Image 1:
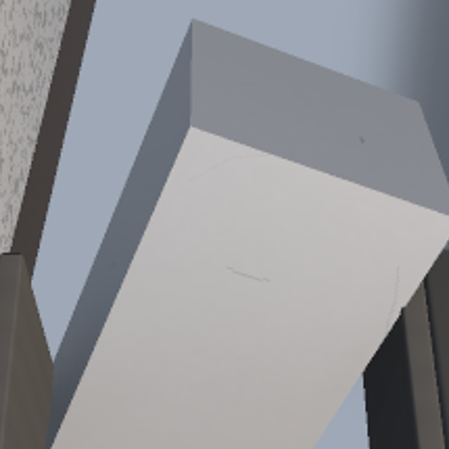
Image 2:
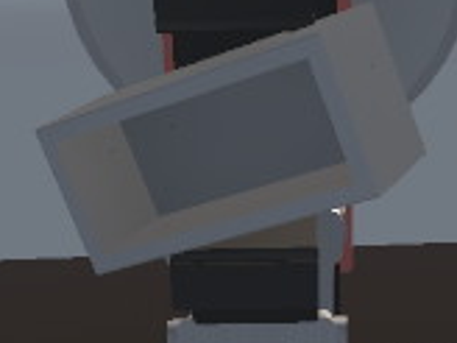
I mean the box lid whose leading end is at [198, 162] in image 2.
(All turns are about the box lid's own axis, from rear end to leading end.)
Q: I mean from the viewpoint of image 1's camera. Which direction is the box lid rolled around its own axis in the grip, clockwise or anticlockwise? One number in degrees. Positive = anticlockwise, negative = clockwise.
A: -21.4
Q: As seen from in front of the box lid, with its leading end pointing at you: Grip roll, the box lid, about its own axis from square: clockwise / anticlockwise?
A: anticlockwise
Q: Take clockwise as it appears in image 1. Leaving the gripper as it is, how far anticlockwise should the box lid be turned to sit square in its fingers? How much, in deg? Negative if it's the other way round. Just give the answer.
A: 21.4
